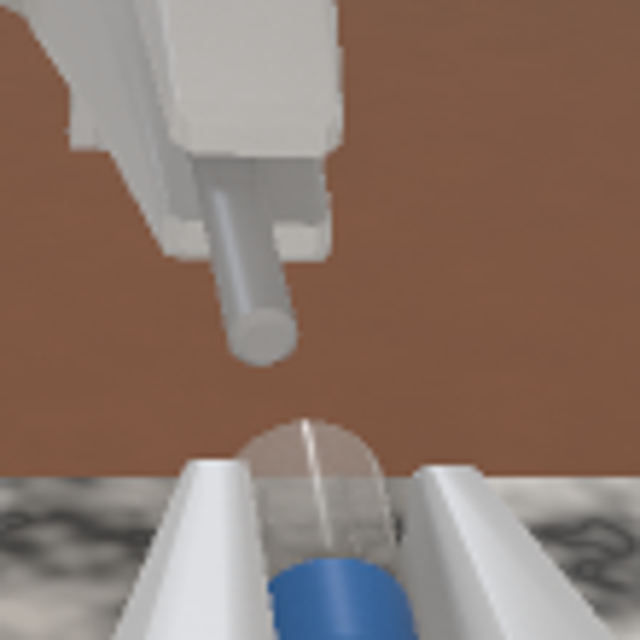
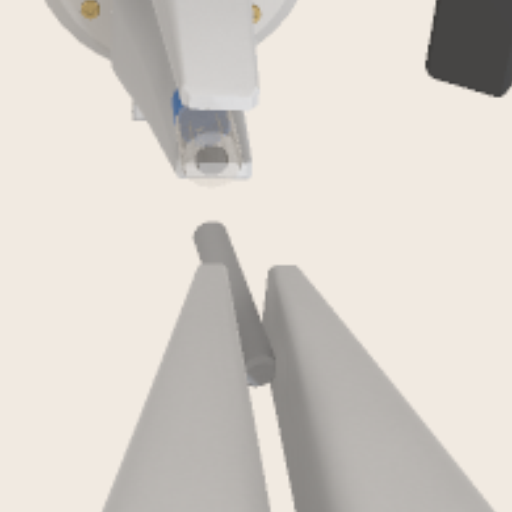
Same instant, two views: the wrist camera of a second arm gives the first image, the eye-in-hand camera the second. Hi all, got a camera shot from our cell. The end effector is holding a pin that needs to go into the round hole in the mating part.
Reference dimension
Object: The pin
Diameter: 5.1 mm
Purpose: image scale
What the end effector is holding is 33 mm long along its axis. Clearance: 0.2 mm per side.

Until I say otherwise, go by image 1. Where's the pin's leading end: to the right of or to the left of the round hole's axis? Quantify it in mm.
0.7 mm left
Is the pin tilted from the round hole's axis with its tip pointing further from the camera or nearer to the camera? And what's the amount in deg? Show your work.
Tip at (264, 343)
20 mm back along its center line: (229, 190)
If it were straight, that would be at (240, 217)
The difference has a component of 29.6 px nearer to the camera
At about 11.53 px/mm, that's 29.6 / 11.53 = 2.6 mm
Its tail end leans asin(2.6 / 20) = 7° that way, so its tip points further from the camera
Answer: 7° further
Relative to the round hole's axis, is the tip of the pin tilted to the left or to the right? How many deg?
1° right
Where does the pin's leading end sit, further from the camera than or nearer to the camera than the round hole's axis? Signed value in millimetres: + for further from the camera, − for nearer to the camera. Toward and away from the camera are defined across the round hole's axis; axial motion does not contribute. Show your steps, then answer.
Image 1: tip at (264, 343), round hole at (303, 489)
Image 2: tip at (209, 233), round hole at (211, 160)
Let g be the gap along the axis, d the offset away from image 1's camera, and s the offset to the right in image 1
s ≈ -0.7 mm
In image 1 it looks 10.8 mm out along the axis: 0.54 g - 0.84 d = 10.8
In image 2 it looks -2.5 mm across the axis (right is positive): -0.88 d + 0.48 s = -2.5
Solving: g = 23.8 mm, d = 2.5 mm
Answer: 2.5
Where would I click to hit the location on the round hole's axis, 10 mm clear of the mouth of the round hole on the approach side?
(288, 409)
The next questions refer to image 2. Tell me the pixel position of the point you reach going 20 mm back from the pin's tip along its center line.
(239, 315)
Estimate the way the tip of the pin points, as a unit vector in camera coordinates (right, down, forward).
[-0.12, -0.58, 0.81]
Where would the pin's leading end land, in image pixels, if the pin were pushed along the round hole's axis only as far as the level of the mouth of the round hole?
(196, 160)
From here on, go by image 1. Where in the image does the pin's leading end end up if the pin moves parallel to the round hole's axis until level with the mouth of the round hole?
(297, 523)
